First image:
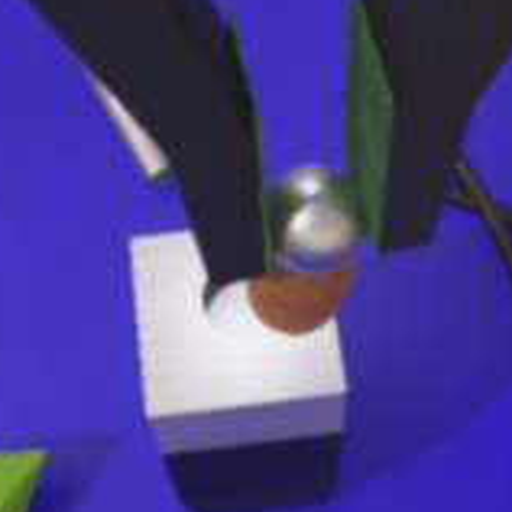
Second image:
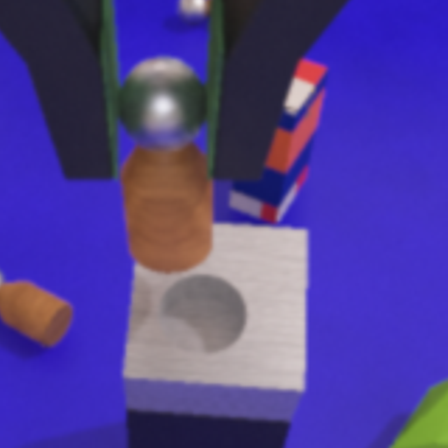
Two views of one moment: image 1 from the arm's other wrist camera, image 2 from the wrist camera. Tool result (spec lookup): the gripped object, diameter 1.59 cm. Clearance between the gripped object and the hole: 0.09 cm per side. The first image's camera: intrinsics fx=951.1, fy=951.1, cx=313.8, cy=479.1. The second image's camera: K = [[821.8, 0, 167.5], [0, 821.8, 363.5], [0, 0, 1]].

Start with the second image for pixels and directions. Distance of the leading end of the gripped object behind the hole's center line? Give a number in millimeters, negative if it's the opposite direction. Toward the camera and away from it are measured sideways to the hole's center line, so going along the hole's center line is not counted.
7.6

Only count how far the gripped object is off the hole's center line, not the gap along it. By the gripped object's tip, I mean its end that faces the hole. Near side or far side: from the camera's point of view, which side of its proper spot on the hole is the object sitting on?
Far side

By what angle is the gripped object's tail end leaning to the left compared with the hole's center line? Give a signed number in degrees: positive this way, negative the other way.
3

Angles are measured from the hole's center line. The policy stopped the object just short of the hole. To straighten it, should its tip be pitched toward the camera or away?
Its tip should be pitched away from the camera.

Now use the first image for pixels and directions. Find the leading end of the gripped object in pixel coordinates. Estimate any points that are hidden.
[293, 290]

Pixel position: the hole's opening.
[250, 296]

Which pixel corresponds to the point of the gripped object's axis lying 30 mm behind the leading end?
[312, 222]

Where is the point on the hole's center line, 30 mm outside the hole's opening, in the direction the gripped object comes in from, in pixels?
[239, 196]

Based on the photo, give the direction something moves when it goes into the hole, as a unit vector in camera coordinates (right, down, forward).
[-0.01, 0.32, 0.95]

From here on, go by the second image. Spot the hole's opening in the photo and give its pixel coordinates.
[202, 313]

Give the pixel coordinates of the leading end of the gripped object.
[170, 243]

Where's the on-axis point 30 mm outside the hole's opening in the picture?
[210, 233]

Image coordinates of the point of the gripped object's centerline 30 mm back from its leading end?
[162, 110]

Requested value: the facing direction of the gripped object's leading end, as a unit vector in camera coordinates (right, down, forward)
[0.04, 0.58, 0.81]

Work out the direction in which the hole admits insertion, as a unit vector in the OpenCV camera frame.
[0.00, 0.38, 0.92]

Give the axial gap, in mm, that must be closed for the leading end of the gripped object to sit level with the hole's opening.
13.3 mm

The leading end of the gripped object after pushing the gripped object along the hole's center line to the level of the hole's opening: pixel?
[170, 278]

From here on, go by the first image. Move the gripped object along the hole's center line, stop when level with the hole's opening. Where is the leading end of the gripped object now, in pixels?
[294, 327]
